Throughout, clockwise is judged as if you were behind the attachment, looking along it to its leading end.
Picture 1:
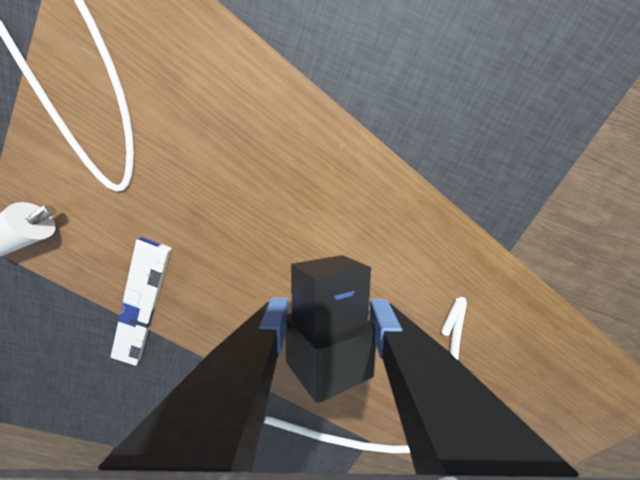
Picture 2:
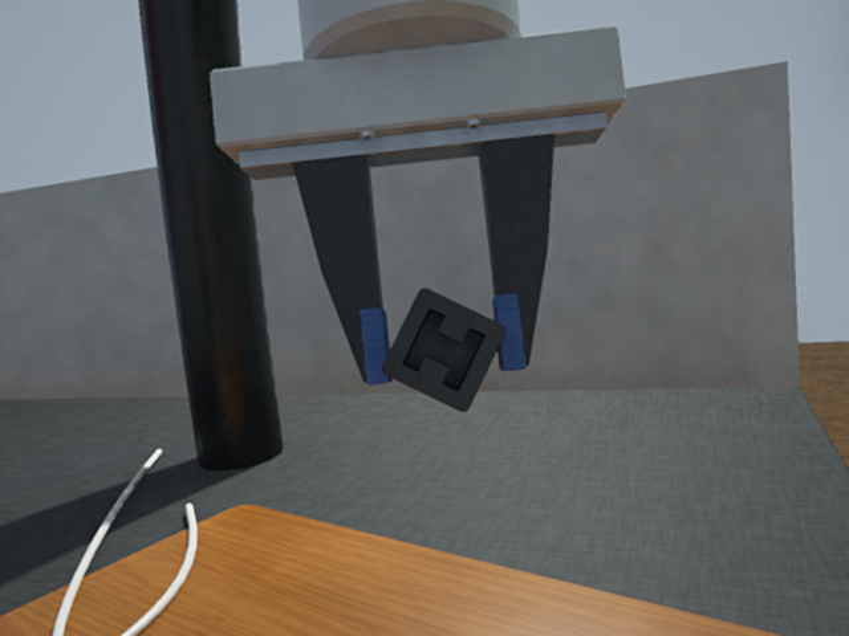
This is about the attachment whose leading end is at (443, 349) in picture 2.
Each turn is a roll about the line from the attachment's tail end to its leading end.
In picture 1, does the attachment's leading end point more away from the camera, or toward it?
away
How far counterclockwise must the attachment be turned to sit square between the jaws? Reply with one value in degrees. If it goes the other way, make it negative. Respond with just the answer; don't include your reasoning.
-32
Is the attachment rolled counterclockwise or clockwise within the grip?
counterclockwise
